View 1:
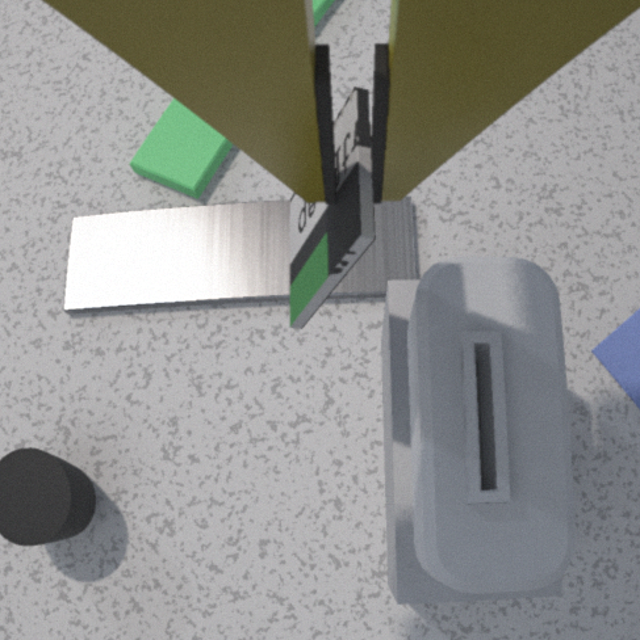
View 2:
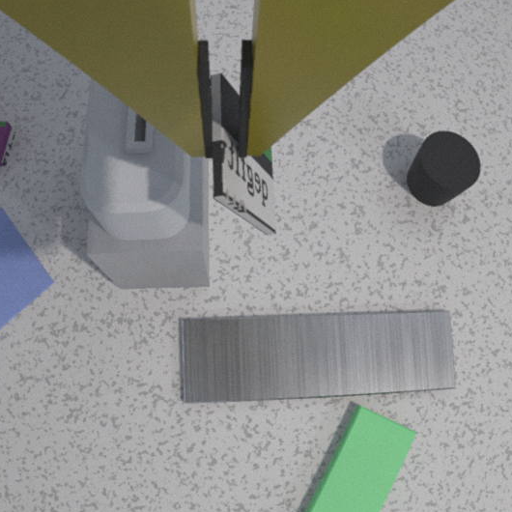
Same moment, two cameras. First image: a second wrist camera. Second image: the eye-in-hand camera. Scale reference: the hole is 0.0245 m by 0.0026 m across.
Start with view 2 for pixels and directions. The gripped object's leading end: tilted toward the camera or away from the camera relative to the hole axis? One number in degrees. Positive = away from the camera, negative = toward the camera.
3

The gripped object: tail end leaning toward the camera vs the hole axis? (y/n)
yes

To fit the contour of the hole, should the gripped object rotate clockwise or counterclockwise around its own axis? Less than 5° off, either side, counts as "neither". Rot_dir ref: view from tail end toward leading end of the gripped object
neither

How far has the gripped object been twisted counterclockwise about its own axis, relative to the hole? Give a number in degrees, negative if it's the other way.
0

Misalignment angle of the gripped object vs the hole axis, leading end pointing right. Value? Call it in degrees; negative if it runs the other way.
21

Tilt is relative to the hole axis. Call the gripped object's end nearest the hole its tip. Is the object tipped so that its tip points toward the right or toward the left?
Its tip points toward the right.

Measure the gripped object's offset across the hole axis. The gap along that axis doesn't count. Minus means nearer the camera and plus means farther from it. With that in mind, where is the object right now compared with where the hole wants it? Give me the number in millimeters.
-28.7 mm
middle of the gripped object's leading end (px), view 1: [295, 261]
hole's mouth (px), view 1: [486, 415]
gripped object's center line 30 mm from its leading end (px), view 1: [359, 165]
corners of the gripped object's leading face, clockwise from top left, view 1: [289, 199], [301, 201], [302, 329], [289, 328]
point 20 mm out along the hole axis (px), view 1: [511, 391]
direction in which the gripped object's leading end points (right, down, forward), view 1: [-0.39, 0.23, 0.89]
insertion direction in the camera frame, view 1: [-0.04, 0.14, 0.99]
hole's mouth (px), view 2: [141, 98]
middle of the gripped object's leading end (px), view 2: [269, 183]
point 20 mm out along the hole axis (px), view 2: [129, 52]
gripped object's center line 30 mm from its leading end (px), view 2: [221, 136]
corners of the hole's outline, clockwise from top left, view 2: [139, 61], [149, 60], [144, 140], [134, 141]
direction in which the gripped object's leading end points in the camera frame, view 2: [0.31, 0.04, 0.95]
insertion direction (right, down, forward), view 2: [-0.04, 0.14, 0.99]
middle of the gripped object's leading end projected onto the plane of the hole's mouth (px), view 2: [268, 188]
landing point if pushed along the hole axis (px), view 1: [296, 268]

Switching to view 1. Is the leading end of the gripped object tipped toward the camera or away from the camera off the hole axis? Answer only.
toward

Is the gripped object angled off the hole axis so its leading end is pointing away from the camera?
no
